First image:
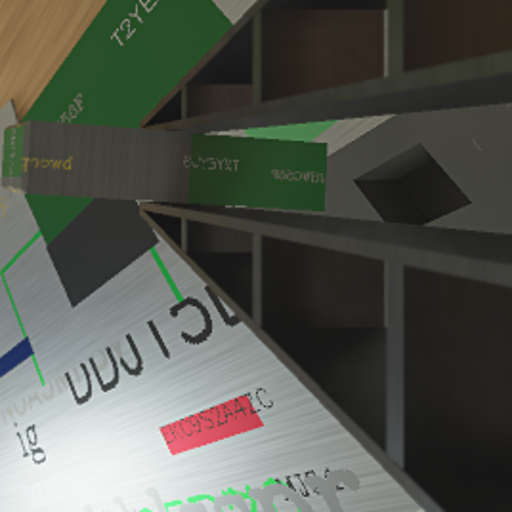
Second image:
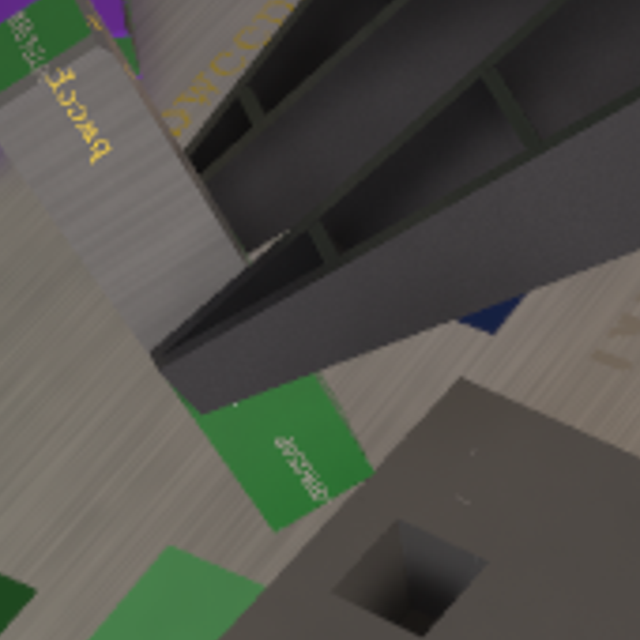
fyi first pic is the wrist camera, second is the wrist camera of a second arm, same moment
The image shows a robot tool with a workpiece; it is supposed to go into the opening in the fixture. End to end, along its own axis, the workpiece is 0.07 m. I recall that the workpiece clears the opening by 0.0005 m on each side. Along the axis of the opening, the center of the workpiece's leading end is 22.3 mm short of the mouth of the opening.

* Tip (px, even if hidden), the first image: (300, 177)
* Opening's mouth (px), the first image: (407, 190)
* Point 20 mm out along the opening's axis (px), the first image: (356, 192)
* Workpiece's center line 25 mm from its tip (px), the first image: (202, 170)
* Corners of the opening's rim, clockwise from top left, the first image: (352, 180), (419, 142), (472, 203), (396, 237)
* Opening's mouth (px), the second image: (409, 577)
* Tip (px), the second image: (310, 471)
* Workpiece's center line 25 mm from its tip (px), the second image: (223, 340)
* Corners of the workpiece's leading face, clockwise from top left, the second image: (253, 466), (337, 415), (369, 477), (282, 529)
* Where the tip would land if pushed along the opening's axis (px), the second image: (334, 585)
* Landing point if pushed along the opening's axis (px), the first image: (357, 176)
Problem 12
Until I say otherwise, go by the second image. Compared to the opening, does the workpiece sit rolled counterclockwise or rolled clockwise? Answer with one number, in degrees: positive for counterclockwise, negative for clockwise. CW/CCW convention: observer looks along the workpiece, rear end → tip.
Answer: -34
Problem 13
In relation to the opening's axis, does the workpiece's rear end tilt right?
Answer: No
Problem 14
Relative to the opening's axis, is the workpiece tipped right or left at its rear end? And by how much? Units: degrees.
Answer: 16° left
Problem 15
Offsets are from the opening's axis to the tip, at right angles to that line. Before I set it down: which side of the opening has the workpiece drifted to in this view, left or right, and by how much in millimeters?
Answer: Left, 10.5 millimeters
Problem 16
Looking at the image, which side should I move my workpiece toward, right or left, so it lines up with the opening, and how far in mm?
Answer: Right, 10.5 mm
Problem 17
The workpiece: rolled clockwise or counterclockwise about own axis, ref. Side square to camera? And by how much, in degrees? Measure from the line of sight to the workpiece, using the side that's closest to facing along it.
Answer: 5° clockwise
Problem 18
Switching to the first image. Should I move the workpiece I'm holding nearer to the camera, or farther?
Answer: I should move it nearer.
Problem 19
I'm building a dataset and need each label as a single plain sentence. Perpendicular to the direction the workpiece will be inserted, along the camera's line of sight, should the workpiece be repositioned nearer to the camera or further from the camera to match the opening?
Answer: It should be repositioned nearer to the camera.
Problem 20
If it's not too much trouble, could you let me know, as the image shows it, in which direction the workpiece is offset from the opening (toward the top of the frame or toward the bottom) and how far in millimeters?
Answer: Toward the top of the frame, 3.6 mm
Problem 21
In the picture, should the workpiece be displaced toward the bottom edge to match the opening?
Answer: Yes
